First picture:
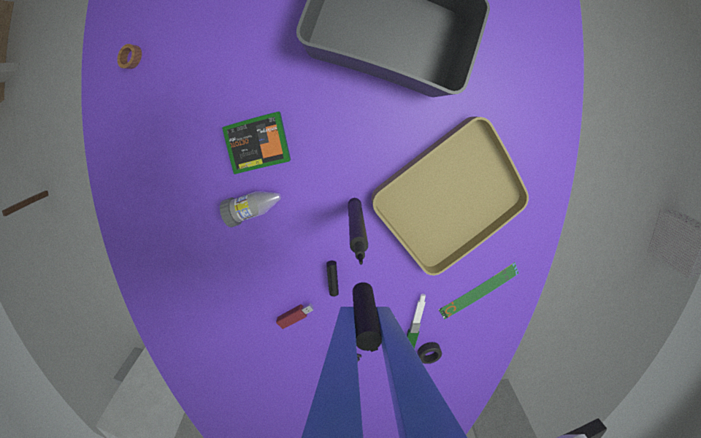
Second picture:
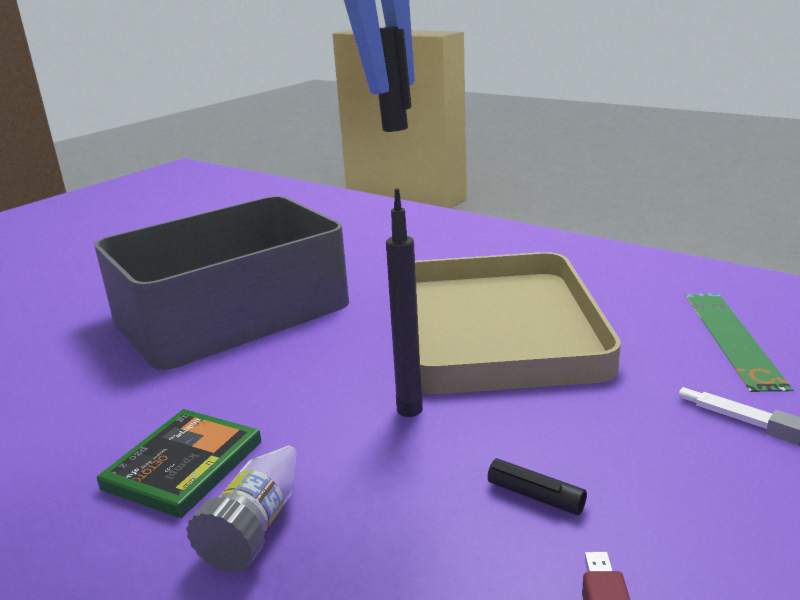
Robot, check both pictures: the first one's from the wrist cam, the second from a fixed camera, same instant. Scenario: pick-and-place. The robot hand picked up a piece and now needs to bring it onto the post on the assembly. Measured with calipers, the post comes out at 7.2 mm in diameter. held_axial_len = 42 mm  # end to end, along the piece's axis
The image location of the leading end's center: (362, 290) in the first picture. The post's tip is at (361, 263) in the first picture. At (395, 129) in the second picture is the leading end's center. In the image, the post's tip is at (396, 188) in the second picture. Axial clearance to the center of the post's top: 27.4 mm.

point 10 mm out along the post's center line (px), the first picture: (361, 271)
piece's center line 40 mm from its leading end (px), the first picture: (368, 338)
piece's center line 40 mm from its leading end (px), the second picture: (384, 32)
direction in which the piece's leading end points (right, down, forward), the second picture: [0.11, 0.91, 0.39]
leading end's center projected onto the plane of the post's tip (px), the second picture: (398, 189)
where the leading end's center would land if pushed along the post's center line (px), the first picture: (360, 265)

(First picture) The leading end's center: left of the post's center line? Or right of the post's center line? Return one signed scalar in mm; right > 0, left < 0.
-0.7

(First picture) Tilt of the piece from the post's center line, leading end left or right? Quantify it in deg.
left, 0.6 degrees

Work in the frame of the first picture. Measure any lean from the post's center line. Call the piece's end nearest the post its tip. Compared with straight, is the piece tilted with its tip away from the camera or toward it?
It's tilted with its tip away from the camera.

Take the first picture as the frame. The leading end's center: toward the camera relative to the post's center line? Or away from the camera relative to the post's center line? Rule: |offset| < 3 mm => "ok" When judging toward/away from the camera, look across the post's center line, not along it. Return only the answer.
ok

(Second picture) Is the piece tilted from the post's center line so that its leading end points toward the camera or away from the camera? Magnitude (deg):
toward, 2.7 degrees

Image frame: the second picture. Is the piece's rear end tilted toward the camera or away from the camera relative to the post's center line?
away

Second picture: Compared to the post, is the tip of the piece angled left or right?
Right.

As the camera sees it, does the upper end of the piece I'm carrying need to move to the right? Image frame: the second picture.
Yes
